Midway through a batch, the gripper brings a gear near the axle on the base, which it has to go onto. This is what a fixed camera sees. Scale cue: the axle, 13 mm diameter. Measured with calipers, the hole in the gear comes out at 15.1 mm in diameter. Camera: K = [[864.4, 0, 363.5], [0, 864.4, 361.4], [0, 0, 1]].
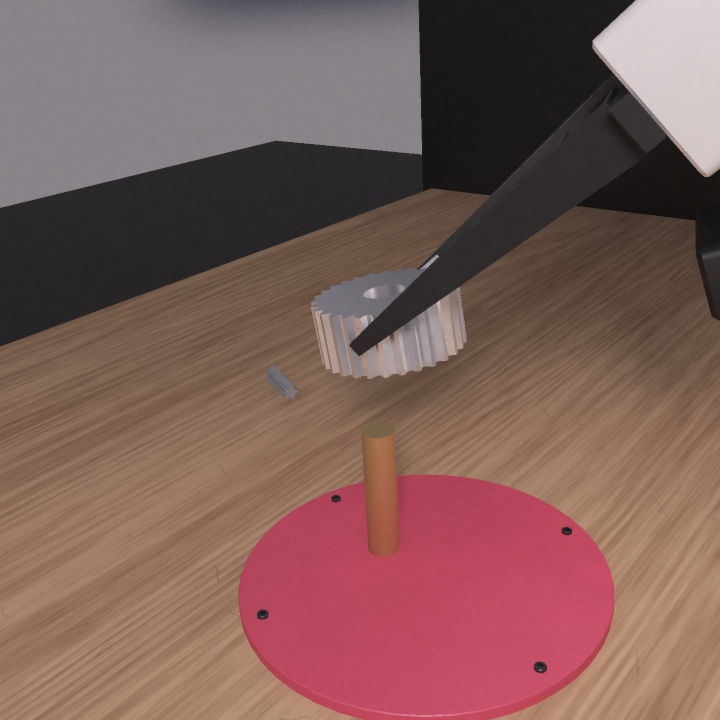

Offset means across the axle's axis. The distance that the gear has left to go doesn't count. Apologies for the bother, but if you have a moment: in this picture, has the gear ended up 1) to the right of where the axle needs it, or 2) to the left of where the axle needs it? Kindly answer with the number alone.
1
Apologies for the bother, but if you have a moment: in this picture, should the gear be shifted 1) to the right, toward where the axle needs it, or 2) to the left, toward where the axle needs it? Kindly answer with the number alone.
2
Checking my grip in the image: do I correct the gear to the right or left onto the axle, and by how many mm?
Left, 7.4 mm
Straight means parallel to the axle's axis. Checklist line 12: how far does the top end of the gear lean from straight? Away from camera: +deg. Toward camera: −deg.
3°
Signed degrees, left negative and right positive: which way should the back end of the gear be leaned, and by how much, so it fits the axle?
+7°
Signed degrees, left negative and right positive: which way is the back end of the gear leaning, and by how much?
-7°
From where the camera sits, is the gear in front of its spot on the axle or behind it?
in front
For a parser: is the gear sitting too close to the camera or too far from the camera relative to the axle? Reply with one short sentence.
It is too close to the camera.
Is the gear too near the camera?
Yes
